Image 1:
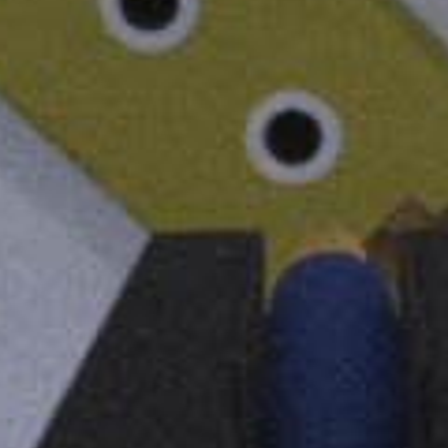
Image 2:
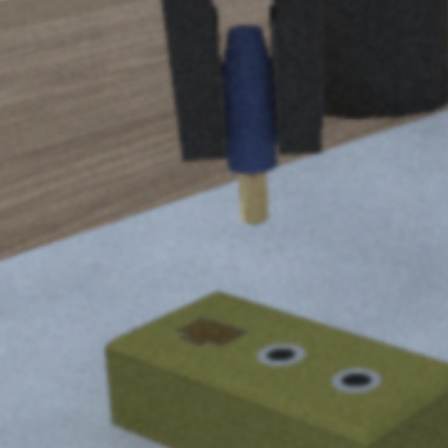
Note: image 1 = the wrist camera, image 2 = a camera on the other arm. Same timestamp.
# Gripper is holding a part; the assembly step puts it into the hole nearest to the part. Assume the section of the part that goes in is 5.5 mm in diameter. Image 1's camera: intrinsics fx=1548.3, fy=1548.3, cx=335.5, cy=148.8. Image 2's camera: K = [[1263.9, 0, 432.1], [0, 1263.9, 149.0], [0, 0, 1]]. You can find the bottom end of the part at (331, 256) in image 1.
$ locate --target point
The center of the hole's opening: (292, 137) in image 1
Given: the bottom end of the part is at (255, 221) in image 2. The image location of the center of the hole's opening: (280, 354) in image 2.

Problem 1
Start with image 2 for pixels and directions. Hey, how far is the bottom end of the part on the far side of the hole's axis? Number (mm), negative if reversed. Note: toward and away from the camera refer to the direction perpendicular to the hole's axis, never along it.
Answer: 1.7
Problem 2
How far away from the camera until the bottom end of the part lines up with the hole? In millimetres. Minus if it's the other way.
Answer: -1.7
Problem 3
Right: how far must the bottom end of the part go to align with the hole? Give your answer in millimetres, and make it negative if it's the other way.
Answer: 3.6
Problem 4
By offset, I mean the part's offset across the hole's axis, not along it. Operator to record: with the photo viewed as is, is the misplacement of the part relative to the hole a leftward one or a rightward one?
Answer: Leftward
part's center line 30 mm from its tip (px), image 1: (333, 431)
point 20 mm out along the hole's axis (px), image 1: (288, 205)
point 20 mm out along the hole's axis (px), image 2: (276, 260)
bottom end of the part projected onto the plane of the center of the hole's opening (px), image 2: (262, 352)
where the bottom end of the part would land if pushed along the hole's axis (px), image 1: (329, 154)
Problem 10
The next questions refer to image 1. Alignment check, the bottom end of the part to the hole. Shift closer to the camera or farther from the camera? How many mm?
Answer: closer, 1.6 mm
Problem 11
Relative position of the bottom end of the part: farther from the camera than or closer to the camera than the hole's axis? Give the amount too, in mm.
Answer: farther, 1.6 mm
